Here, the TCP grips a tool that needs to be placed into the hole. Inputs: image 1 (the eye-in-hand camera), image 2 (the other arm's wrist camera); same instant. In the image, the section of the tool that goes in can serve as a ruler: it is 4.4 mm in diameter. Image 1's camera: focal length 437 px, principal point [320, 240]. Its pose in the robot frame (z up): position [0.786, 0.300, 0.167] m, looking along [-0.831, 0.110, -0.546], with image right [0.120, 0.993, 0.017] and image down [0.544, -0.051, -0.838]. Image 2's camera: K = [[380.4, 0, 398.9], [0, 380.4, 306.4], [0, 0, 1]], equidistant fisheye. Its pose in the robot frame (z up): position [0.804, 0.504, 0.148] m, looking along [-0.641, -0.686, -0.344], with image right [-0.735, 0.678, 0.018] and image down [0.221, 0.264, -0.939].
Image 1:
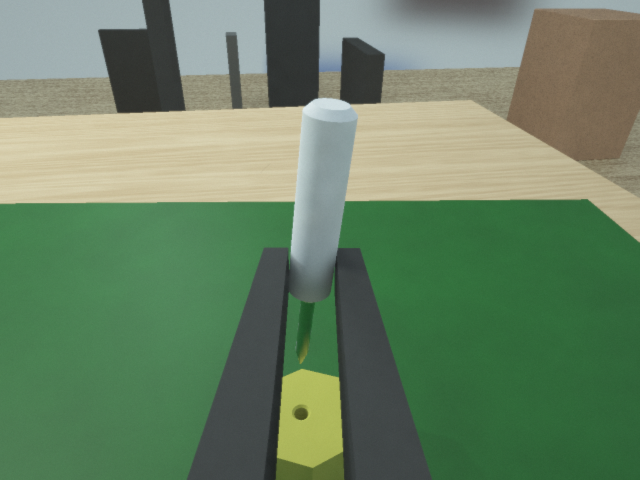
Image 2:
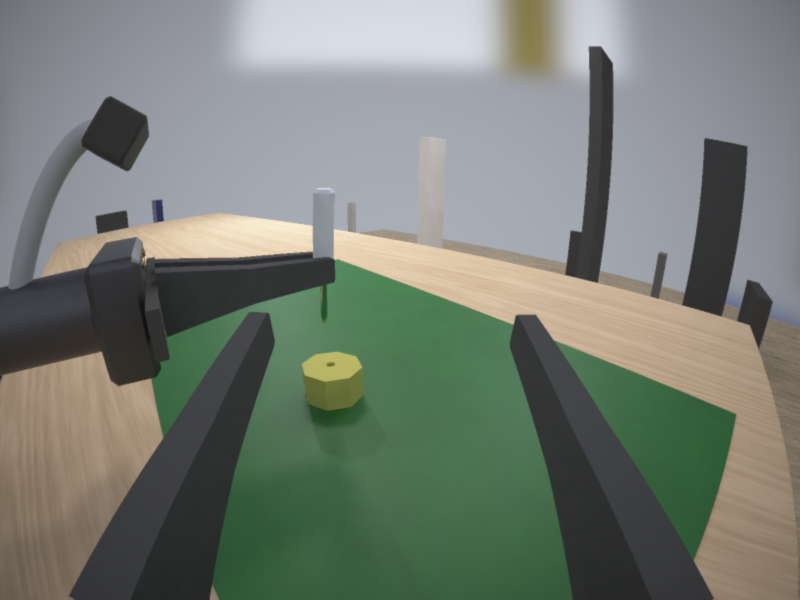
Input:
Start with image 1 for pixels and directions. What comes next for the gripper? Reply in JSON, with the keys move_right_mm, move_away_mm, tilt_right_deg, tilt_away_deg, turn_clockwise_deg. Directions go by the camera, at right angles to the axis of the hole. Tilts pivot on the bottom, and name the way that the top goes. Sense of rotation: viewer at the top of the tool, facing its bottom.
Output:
{"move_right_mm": 0.1, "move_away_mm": 2.5, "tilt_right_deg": -5, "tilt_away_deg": 1, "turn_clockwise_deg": 0}
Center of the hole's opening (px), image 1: [301, 412]
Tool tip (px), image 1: [300, 363]
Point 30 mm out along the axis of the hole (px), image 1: [300, 357]
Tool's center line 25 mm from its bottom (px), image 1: [307, 307]
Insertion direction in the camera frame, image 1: [-0.02, 0.84, 0.55]
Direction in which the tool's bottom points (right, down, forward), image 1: [-0.11, 0.83, 0.55]
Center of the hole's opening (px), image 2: [330, 364]
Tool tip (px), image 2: [324, 324]
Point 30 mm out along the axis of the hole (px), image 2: [327, 323]
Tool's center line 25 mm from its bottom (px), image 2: [323, 288]
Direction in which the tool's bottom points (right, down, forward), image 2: [-0.06, 0.91, 0.41]
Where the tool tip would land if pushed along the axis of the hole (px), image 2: [327, 365]
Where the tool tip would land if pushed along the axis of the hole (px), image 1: [301, 418]
